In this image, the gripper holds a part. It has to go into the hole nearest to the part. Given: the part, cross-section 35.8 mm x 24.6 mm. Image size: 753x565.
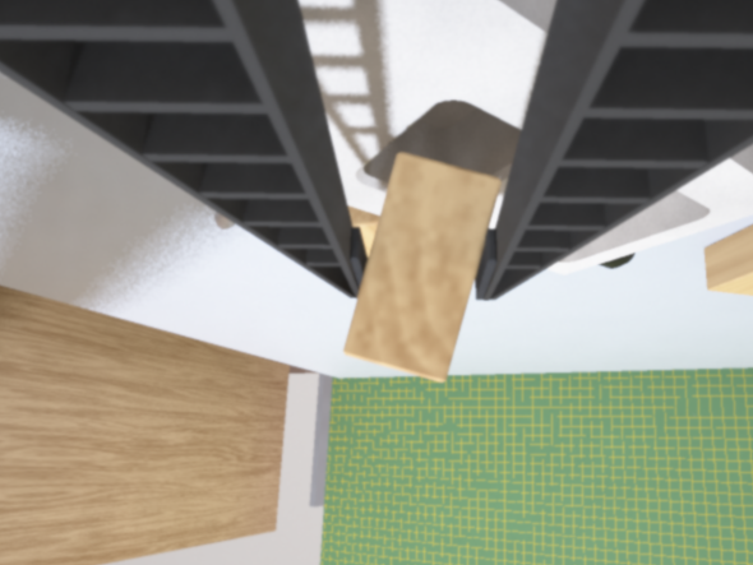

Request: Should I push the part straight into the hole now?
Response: Not yet. Tilt the part's back end 14 degrees right and 13 degrees to the near side, pivoting on its leading end. Roll it 35 degrees clockwise, as seen from its back end. Then push it straight in.

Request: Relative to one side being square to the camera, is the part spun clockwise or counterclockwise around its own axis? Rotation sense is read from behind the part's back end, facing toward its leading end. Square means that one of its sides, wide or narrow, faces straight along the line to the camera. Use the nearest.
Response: counterclockwise

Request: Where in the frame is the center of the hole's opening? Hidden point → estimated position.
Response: [446, 164]

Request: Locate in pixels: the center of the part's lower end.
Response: [448, 186]

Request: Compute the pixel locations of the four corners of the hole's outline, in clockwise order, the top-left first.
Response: [356, 178], [449, 100], [547, 149], [443, 209]

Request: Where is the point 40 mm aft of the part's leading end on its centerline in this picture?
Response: [406, 336]

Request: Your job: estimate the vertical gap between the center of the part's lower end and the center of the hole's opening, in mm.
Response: 7 mm

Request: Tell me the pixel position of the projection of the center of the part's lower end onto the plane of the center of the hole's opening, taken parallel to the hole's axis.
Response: [449, 162]

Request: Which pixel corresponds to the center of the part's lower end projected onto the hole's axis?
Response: [445, 188]
